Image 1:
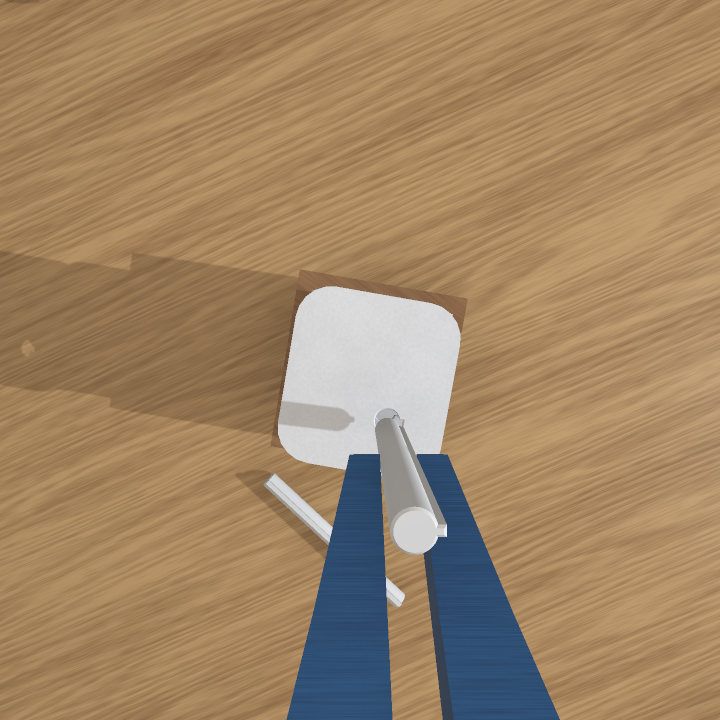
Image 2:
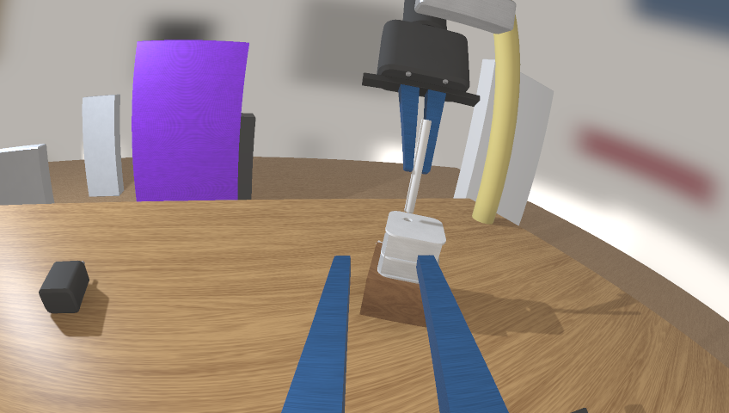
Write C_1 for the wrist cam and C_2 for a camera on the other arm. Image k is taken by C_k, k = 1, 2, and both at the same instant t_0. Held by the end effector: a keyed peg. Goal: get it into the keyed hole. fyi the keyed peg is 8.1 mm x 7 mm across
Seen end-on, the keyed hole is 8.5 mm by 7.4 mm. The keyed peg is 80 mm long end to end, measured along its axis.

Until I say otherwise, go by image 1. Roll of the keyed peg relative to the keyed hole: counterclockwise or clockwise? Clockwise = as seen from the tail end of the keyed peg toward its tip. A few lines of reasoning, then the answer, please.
Across its tip, its midline runs from (374, 429) to (399, 429)
Matched to the keyed hole, that would run from (374, 427) to (399, 431)
So it's rolled about 10° counterclockwise
Answer: counterclockwise
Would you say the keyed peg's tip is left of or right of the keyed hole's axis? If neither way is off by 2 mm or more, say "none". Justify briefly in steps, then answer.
Tip at (387, 429), keyed hole at (387, 421)
Gap along the axis ≈ 6.9 mm
Pushed straight in, it lands at (386, 425)
Its miss has a component of 0.7 px left
Scale that way ≈ 3.34 px/mm
Offset = 0.7 / 3.34 = 0.2 mm
Answer: none
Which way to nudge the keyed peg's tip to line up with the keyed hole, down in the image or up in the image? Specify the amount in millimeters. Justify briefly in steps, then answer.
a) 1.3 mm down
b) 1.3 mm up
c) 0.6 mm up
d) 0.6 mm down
Tip at (387, 429), keyed hole at (387, 421)
Gap along the axis ≈ 6.9 mm
Pushed straight in, it lands at (386, 425)
Its miss has a component of 4.2 px down in the image
Scale that way ≈ 3.31 px/mm
Offset = 4.2 / 3.31 = 1.3 mm
Answer: b
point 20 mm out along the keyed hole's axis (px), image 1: (389, 434)
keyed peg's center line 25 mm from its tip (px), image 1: (392, 448)
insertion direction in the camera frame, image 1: [0.01, -0.06, 1.00]
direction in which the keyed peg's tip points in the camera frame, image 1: [0.00, -0.06, 1.00]
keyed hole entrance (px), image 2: (407, 219)
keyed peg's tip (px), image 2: (409, 211)
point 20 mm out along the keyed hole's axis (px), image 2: (412, 198)
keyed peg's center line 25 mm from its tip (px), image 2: (415, 184)
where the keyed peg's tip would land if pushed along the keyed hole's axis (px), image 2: (407, 219)
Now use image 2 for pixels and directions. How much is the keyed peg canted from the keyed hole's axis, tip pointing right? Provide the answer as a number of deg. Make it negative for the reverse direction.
+1
